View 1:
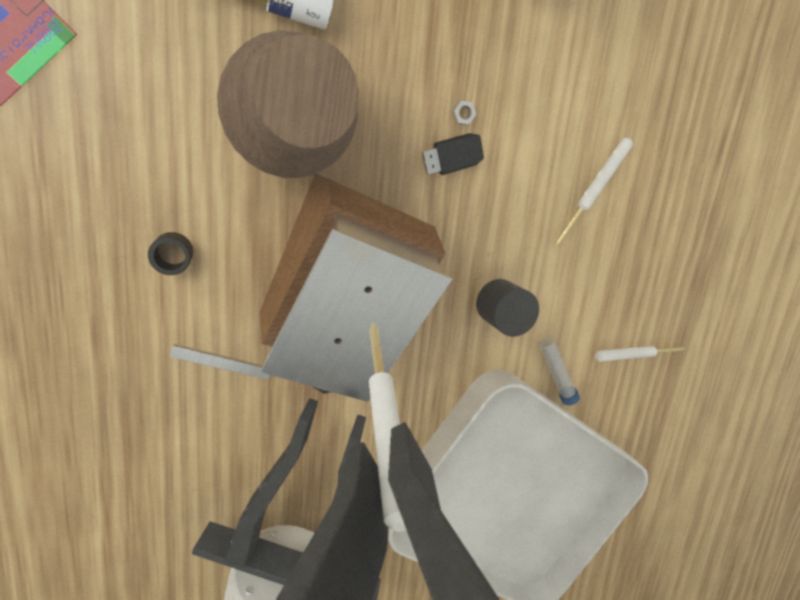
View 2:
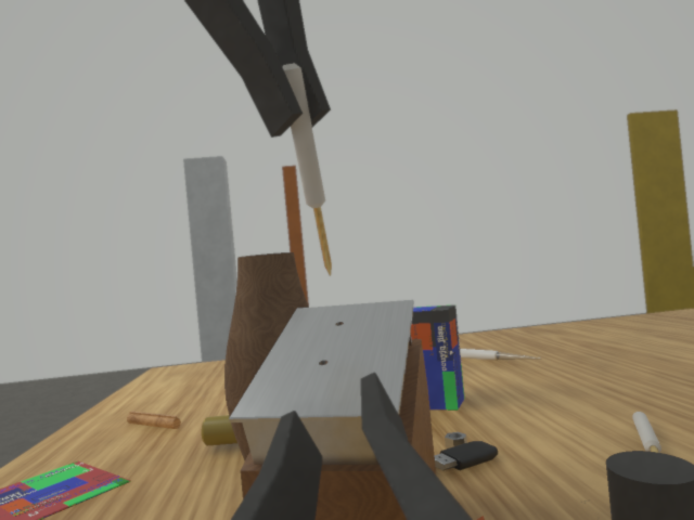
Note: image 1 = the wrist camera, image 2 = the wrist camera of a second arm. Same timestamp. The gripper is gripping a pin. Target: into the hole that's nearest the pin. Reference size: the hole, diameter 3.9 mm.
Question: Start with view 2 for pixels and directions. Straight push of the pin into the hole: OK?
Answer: Yes. It's lined up and straight, so push it straight in.

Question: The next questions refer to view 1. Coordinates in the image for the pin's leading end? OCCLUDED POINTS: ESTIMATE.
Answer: (372, 322)

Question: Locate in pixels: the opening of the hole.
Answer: (368, 289)

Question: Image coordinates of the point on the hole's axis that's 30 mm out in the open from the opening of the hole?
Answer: (374, 331)

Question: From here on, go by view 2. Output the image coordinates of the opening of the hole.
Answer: (339, 323)

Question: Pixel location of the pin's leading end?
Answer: (330, 276)

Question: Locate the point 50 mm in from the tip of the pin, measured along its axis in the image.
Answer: (308, 165)

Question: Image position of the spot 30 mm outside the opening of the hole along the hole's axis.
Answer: (327, 263)

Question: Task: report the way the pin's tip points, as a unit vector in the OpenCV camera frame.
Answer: [0.17, 0.93, 0.33]

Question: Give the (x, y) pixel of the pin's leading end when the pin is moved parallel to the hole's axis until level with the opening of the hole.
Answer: (339, 323)

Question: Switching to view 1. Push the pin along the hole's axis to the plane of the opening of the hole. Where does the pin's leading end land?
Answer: (368, 289)
